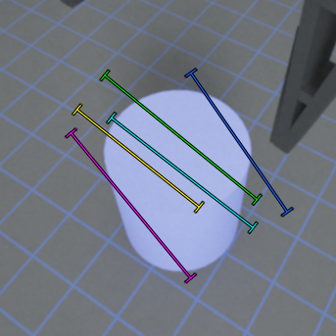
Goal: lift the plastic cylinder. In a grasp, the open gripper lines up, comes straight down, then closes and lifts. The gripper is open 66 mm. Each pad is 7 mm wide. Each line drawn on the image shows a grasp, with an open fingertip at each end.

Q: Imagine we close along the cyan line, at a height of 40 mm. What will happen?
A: It's held firmly, and lifts cleanly.
